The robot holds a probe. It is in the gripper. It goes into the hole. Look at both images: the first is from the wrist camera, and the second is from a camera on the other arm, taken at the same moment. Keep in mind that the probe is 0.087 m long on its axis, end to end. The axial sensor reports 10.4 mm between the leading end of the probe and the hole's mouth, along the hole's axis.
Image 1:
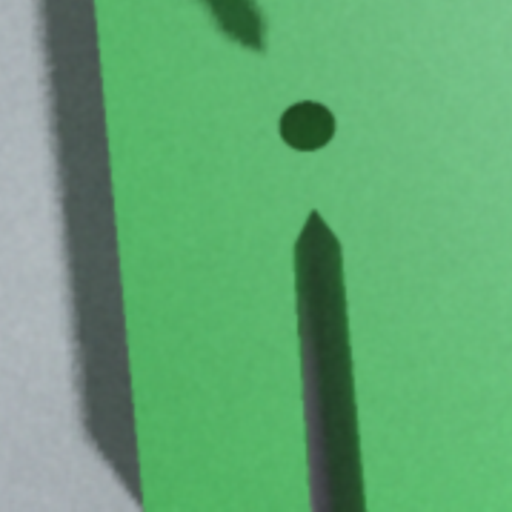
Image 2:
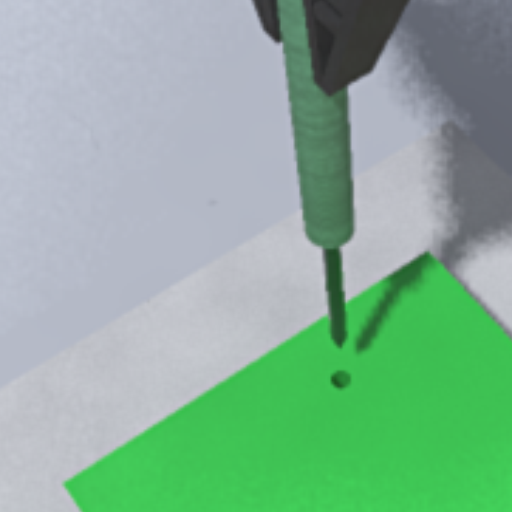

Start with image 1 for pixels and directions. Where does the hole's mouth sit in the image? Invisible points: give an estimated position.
(307,126)
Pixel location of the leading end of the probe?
(314,212)
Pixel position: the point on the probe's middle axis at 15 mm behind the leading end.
(326,365)
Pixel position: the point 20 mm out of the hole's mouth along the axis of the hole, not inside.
(323,311)
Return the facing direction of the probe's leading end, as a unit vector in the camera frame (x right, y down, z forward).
[-0.02, -0.37, 0.93]
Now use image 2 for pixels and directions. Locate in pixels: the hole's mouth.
(341,379)
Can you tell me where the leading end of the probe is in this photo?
(340,348)
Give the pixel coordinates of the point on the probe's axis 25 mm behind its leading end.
(332,260)
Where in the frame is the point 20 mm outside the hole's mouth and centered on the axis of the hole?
(336,318)
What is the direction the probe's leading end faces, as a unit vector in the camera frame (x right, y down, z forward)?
[-0.02, 0.49, 0.87]
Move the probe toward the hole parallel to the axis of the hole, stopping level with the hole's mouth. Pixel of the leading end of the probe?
(342,378)
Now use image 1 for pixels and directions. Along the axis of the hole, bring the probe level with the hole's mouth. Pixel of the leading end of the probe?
(306,121)
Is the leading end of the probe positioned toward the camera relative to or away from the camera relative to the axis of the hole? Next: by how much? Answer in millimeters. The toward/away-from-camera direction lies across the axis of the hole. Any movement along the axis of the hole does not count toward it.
toward, 0.3 mm
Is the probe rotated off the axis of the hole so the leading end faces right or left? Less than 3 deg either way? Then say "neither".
neither
